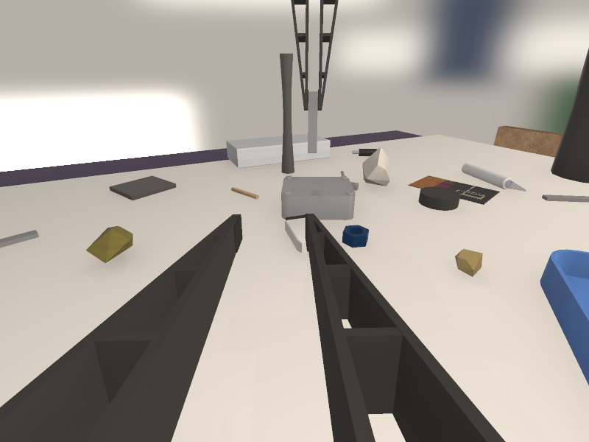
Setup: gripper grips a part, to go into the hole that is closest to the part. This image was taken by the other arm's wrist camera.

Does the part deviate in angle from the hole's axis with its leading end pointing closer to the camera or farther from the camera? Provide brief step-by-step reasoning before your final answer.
If it were straight, the part would be seen about 77° from end-on
It's seen about 88° from end-on
Its top leans 88 - 77 = 11° farther from the camera, so its leading end points closer to the camera
Answer: closer
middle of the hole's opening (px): (316,182)
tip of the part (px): (312,153)
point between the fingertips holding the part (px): (312,109)
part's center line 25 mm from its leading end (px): (312,126)
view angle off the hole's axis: 71°
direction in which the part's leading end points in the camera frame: [0.00, 0.97, 0.25]
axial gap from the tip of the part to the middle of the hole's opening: 30.4 mm
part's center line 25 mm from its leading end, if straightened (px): (312,126)
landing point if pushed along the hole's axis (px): (311,182)
